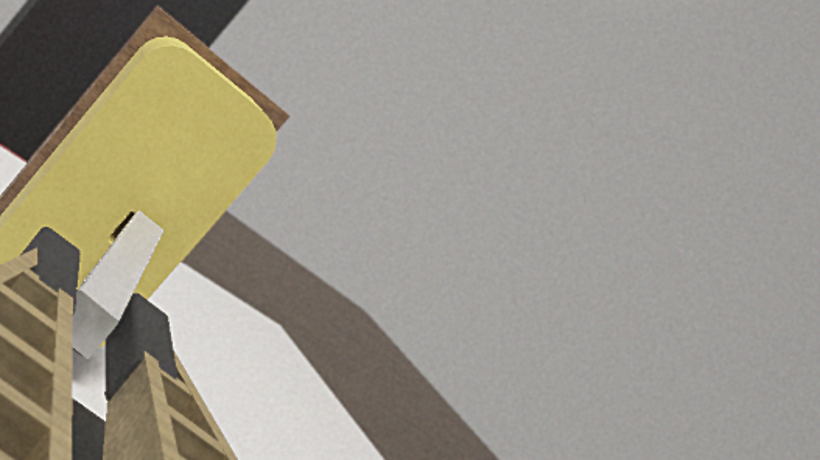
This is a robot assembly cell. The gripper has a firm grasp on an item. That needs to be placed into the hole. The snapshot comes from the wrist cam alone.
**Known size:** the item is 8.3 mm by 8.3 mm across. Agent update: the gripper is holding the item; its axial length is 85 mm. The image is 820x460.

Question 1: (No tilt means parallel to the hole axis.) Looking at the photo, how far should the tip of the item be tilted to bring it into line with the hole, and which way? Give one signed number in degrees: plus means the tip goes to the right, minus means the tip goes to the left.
-7°

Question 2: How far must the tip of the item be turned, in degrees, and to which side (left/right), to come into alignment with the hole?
7 degrees, left

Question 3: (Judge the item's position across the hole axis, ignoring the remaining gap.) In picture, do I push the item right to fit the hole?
No

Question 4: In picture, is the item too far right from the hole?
Yes

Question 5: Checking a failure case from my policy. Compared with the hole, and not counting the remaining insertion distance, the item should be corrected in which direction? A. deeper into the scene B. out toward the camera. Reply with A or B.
A

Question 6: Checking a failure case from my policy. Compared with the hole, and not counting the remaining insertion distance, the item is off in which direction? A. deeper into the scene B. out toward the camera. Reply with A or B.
B

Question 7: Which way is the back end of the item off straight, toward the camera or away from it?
Toward the camera, by 7°.
